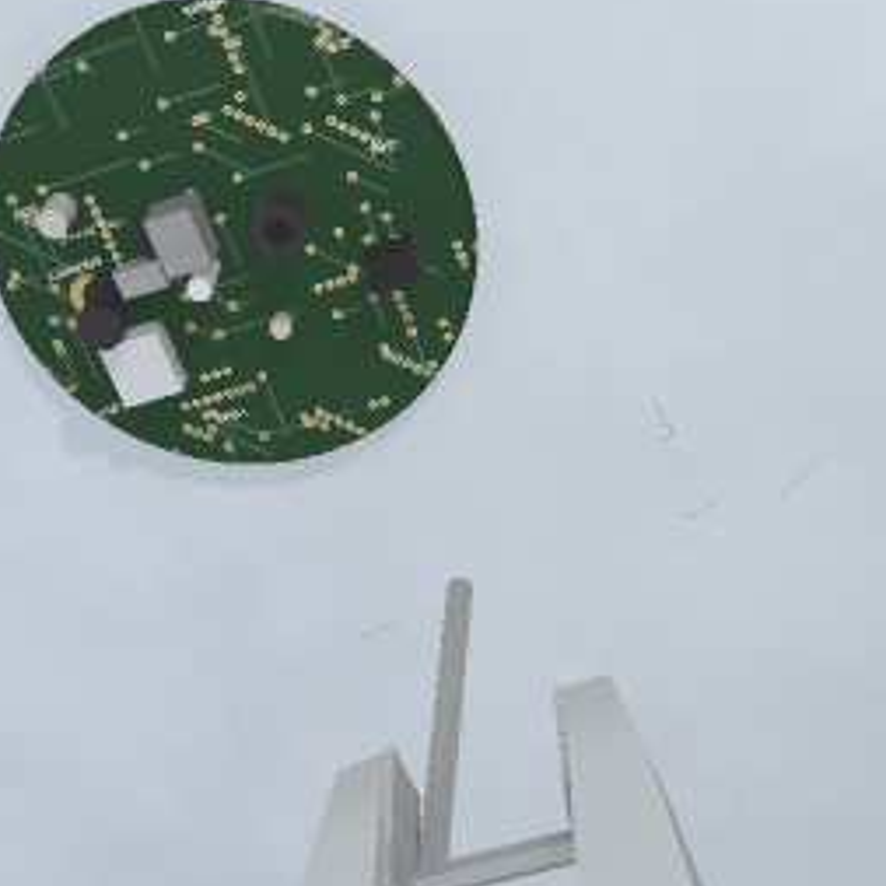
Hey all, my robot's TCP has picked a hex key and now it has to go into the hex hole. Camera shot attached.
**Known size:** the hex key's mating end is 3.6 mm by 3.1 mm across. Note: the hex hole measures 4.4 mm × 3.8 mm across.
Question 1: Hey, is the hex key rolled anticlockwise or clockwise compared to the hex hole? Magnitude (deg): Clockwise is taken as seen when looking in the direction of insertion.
Unclear from this view: somewhere between 21 degrees clockwise and 12 degrees anticlockwise. A closer look or another angle would help.
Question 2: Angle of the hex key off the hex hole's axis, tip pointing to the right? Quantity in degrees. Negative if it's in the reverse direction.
0
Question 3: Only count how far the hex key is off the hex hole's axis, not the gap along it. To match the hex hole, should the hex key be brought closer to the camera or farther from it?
Closer
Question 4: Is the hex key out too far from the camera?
Yes
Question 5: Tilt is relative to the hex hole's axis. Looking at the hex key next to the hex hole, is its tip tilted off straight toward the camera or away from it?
Its tip is tilted off toward the camera.
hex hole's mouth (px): [278, 231]
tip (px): [459, 587]
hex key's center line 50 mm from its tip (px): [431, 876]
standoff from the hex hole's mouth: 39.3 mm
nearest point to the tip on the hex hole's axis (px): [238, 362]
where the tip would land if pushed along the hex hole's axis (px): [471, 437]
